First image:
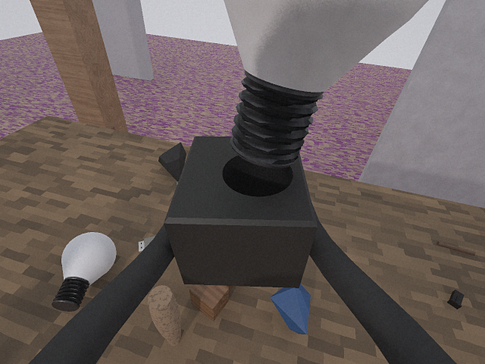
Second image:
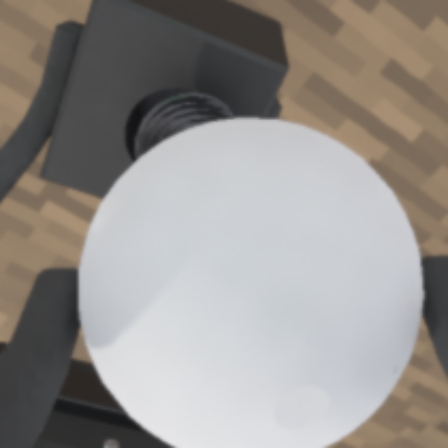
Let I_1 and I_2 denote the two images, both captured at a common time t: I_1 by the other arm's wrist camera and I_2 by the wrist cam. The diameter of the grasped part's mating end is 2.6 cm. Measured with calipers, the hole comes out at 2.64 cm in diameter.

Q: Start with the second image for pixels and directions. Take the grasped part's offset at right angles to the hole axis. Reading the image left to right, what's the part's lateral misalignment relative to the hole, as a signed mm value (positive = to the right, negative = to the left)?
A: +2.7 mm
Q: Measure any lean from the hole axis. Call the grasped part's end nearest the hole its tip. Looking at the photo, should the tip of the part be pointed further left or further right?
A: It should be pointed further right.
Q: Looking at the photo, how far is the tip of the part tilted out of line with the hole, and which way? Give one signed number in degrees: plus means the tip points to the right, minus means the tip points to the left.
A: -13°
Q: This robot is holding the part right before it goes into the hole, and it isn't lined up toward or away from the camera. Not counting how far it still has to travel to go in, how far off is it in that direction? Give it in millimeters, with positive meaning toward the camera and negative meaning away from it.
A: +3.2 mm
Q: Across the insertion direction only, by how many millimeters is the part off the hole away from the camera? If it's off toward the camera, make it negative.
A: -3.2 mm
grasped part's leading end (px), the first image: (263, 150)
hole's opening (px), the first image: (257, 172)
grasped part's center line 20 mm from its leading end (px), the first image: (279, 96)
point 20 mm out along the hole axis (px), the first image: (259, 123)
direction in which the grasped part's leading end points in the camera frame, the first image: [-0.21, 0.79, 0.58]
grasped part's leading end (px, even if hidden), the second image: (189, 141)
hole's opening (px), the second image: (178, 139)
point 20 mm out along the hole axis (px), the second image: (172, 177)
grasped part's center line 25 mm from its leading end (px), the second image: (210, 191)
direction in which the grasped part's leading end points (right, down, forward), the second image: [-0.25, -0.52, 0.81]
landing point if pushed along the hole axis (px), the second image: (191, 128)
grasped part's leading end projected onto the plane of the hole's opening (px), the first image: (262, 165)
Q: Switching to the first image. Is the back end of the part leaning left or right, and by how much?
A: Right, 12°
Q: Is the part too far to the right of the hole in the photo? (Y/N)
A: Y
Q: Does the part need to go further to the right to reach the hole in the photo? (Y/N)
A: N
